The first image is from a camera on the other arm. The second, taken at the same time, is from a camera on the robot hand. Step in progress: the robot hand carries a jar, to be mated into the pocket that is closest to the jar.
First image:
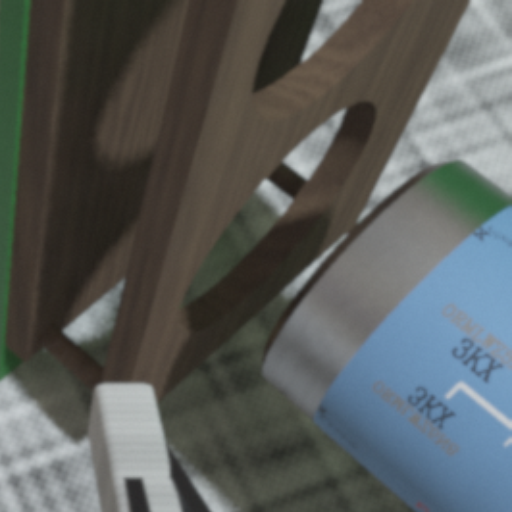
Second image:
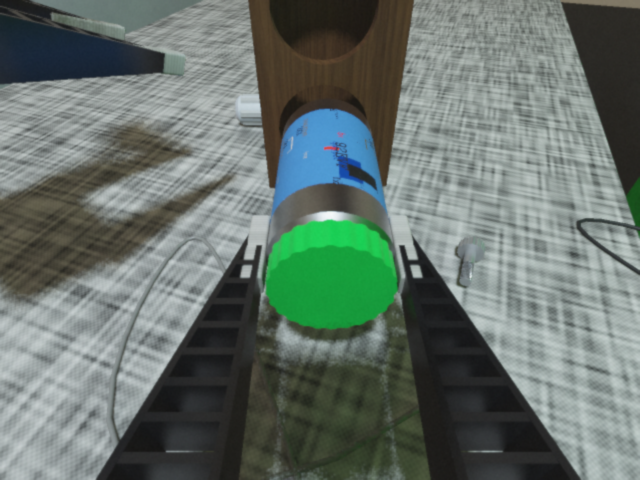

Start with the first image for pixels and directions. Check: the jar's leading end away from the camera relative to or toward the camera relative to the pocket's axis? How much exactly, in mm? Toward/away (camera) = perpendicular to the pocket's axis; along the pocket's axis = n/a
Toward, 0.6 mm

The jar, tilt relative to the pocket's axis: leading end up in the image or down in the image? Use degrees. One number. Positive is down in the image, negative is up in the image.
-1

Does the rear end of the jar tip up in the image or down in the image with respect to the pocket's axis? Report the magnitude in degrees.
Down, 1 degree
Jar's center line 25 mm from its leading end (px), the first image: (472, 363)

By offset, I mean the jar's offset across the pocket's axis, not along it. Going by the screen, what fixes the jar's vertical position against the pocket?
Bring it lower

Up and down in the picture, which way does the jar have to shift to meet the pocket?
Down

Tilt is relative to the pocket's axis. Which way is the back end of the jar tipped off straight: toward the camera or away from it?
The back end is tipped toward the camera.
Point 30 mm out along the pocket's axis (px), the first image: (414, 331)
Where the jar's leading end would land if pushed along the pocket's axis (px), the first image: (283, 213)
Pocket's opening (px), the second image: (323, 128)
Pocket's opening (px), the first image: (275, 224)
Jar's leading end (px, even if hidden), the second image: (327, 140)
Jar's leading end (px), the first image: (353, 268)
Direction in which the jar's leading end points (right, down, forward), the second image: [0.00, -0.69, 0.72]
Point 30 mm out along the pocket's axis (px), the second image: (325, 157)
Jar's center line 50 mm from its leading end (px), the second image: (328, 197)
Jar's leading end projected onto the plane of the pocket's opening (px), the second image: (325, 125)

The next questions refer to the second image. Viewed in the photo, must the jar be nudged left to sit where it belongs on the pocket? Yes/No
Yes
